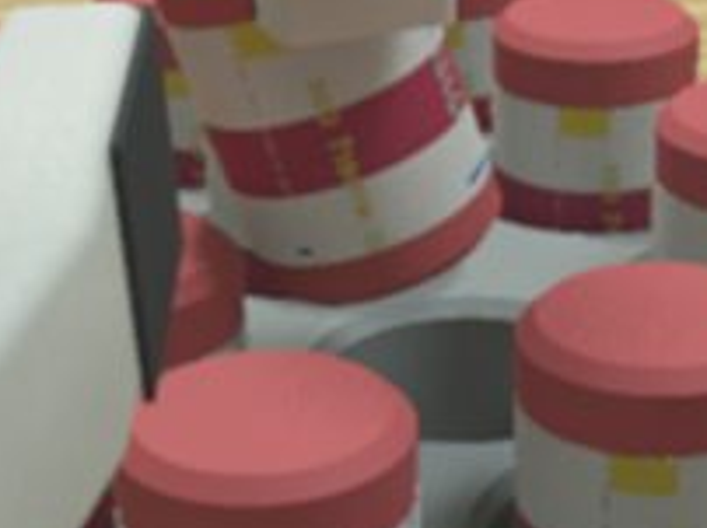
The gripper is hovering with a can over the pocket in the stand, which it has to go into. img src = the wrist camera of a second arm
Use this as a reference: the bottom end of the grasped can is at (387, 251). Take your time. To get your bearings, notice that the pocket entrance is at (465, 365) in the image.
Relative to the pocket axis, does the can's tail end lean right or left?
left
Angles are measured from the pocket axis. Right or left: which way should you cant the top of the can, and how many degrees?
Right, 16.7 degrees
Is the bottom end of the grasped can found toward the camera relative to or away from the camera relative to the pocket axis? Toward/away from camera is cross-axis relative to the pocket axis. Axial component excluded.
toward
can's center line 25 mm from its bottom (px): (316, 58)
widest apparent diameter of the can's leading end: 212 px
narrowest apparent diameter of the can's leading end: 84 px
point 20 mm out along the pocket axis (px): (462, 212)
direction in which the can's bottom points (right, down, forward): [0.31, 0.86, 0.41]
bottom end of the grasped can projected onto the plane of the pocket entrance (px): (392, 380)
